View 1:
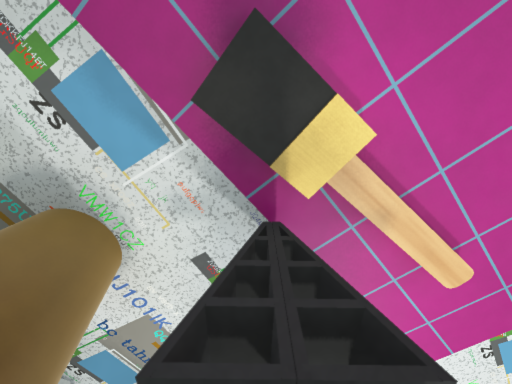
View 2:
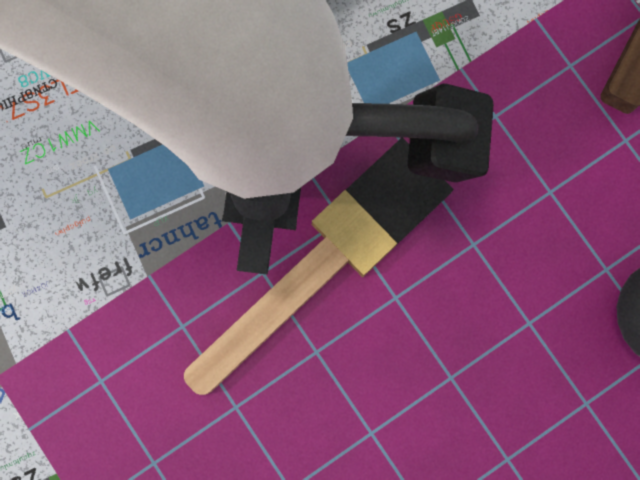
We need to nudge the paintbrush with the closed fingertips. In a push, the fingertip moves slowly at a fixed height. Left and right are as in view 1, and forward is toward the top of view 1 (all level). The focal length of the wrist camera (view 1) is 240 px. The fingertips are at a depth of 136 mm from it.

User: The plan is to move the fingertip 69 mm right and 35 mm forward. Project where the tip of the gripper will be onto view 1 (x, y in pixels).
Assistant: (408, 172)

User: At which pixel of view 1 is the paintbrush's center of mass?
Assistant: (340, 168)

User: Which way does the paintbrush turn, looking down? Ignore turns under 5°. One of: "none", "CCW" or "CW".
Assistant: CCW
